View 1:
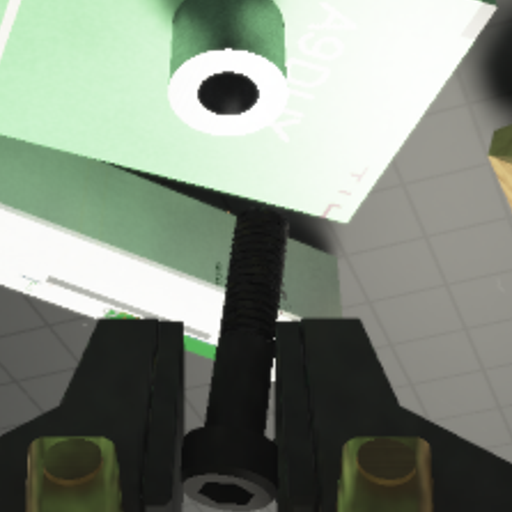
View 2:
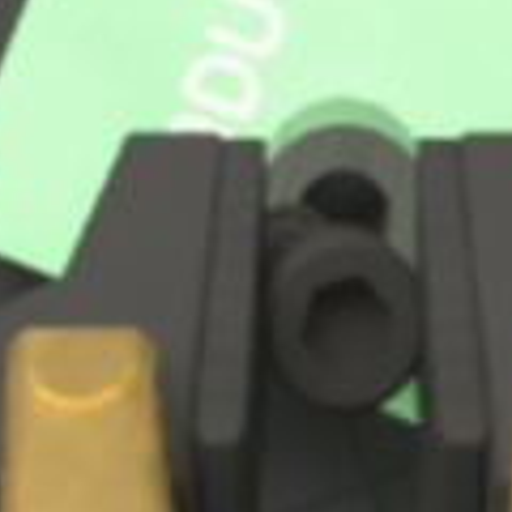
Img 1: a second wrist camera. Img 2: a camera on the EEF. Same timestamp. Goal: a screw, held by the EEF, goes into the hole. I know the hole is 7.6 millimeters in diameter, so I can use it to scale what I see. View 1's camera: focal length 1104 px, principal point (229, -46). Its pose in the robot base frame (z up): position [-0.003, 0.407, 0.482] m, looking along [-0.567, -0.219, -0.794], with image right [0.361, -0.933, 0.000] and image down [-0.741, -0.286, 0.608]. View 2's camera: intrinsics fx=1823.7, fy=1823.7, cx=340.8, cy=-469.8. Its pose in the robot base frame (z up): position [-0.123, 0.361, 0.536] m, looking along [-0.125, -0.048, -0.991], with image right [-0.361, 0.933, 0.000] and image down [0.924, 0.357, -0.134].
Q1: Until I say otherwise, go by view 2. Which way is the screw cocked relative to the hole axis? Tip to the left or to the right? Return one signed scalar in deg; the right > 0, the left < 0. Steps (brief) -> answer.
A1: Tip at (289, 246)
20 mm back along its center line: (326, 296)
If it were straight, that would be at (279, 333)
The difference has a component of 46.3 px to the right
At about 17.09 px/mm, that's 46.3 / 17.09 = 2.7 mm
Its rear end leans asin(2.7 / 20) = 8° that way, so its tip points to the left
=> -8
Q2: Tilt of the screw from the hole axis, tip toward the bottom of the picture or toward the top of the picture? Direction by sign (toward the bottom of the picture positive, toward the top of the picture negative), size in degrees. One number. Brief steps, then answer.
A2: Tip at (289, 246)
20 mm back along its center line: (326, 296)
If it were straight, that would be at (279, 333)
The difference has a component of 35.2 px toward the top of the picture
At about 17.92 px/mm, that's 35.2 / 17.92 = 2.0 mm
Its rear end leans asin(2.0 / 20) = 6° that way, so its tip points toward the bottom of the picture
=> 6
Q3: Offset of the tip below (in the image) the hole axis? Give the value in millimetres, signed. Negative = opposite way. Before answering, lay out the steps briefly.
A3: Tip at (289, 246), hole at (343, 218)
Gap along the axis ≈ 17.6 mm
Pushed straight in, it lands at (295, 189)
Its miss has a component of 29.3 px toward the top of the picture
Scale that way ≈ 13.22 px/mm
Offset = 29.3 / 13.22 = 2.2 mm
=> -2.2
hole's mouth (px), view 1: (228, 94)
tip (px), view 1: (262, 222)
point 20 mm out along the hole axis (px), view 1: (228, 227)
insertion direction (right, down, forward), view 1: [0.00, -0.61, 0.79]
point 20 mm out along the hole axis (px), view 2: (343, 289)
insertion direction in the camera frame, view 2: [0.00, 0.13, 0.99]
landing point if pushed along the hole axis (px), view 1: (259, 107)
